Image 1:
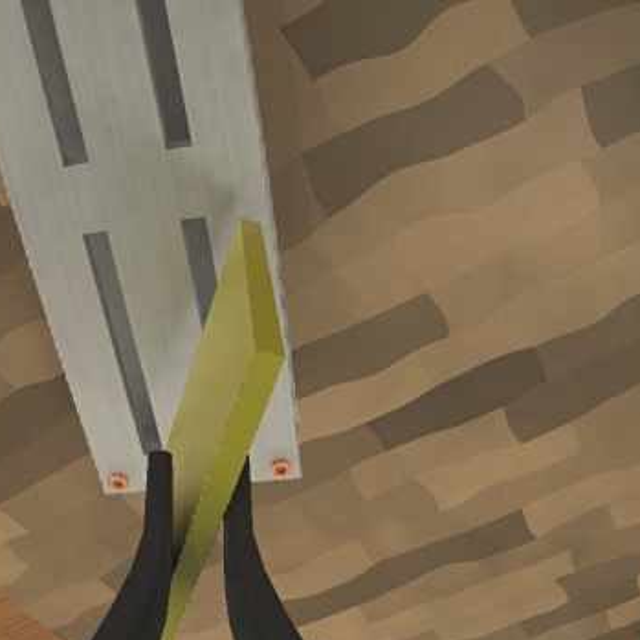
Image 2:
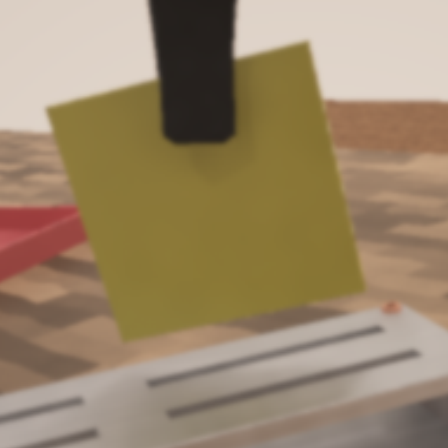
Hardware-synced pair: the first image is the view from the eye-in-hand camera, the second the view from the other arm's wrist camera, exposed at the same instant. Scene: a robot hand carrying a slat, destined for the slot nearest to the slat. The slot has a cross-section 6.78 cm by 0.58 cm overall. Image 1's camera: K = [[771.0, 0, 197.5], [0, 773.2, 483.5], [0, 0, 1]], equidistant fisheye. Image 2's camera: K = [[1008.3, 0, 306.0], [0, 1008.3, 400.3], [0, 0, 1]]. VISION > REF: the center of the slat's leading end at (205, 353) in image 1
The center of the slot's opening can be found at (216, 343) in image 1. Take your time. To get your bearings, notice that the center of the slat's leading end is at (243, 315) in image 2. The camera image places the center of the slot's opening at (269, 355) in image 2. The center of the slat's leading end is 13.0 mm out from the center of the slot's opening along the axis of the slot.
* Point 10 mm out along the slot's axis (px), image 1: (214, 366)
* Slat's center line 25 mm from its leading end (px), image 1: (204, 410)
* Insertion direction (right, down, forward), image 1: [0.06, -0.69, 0.72]
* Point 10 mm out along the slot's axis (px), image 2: (264, 320)
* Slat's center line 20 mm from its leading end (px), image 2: (222, 243)
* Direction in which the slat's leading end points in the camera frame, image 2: [0.24, 0.90, 0.38]
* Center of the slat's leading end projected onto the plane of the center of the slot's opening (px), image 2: (249, 361)
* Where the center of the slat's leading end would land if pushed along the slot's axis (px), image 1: (208, 323)

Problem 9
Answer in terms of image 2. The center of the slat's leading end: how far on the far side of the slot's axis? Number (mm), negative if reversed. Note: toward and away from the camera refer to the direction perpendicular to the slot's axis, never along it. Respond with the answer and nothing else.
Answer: -3

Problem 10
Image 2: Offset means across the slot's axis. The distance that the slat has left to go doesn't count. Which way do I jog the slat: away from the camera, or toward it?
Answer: away

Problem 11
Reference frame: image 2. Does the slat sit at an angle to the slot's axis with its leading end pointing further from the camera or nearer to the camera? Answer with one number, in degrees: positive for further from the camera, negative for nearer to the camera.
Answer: -2

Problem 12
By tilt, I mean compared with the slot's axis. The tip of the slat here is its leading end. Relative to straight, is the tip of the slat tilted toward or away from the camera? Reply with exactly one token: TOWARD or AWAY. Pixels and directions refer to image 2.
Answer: TOWARD

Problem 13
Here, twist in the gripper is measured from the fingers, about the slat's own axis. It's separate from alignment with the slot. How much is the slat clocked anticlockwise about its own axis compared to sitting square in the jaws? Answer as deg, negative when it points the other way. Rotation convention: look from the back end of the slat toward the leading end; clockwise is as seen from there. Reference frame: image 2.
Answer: -16

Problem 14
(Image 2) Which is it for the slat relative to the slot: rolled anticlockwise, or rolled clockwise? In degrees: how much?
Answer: Clockwise, 25°

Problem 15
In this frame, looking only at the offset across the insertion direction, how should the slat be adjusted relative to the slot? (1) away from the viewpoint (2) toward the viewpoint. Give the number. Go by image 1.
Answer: 1
